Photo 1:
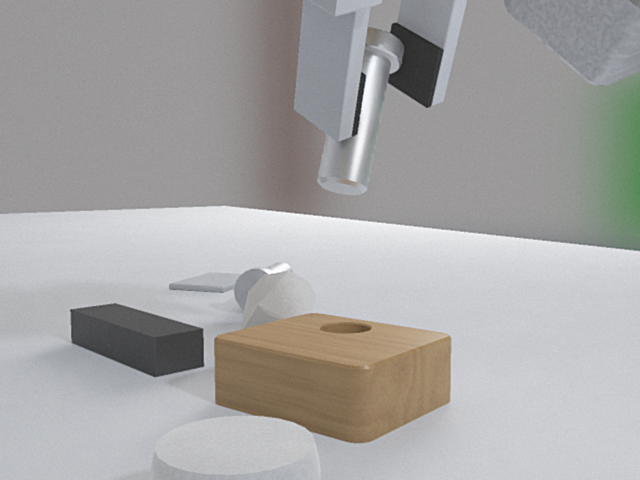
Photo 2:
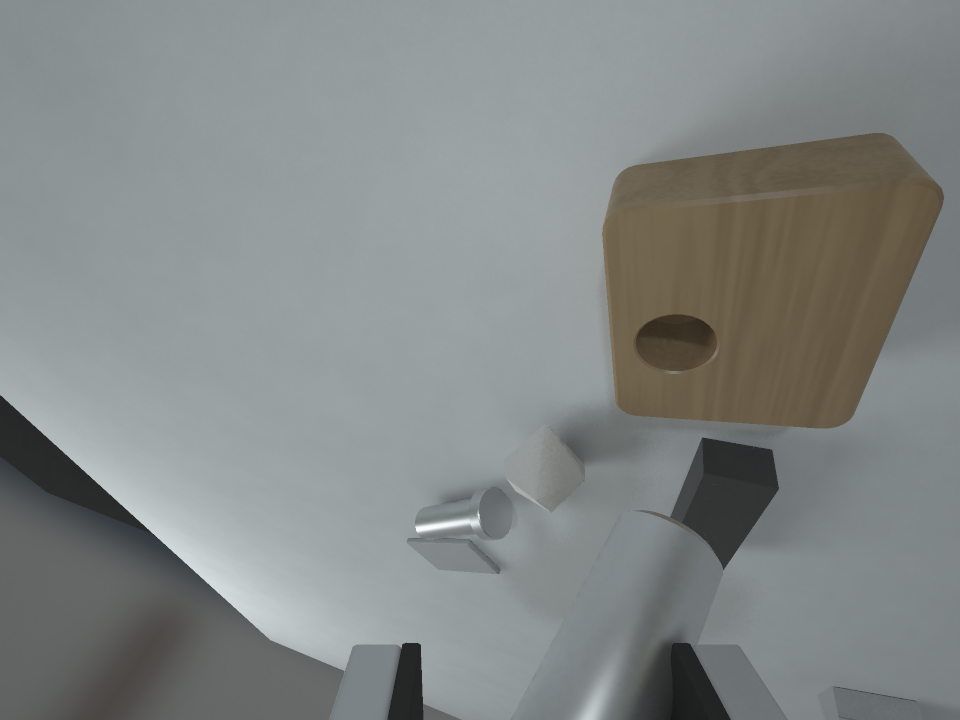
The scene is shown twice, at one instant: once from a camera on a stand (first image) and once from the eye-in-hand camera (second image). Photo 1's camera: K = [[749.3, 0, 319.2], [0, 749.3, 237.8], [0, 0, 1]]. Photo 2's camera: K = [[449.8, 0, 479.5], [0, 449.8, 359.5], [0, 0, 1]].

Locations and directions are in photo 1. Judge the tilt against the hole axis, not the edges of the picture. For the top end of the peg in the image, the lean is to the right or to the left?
right

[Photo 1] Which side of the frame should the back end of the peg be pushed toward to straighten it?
Left

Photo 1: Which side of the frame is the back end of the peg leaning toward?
Right

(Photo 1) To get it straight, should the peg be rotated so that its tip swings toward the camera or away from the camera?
Away from the camera

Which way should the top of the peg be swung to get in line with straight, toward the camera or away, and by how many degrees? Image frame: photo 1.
Toward the camera, 16°

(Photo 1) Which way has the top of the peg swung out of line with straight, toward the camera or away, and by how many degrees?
Away from the camera, 16°

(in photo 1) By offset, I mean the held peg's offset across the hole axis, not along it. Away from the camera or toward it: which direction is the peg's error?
Away from the camera.

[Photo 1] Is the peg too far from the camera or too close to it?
Too far from the camera, by 1.4 mm.

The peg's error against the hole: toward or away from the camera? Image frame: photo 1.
Away

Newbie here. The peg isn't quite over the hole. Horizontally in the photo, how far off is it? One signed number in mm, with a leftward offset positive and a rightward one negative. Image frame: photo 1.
+1.2 mm

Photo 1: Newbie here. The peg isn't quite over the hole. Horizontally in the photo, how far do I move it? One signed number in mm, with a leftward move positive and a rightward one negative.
-1.2 mm
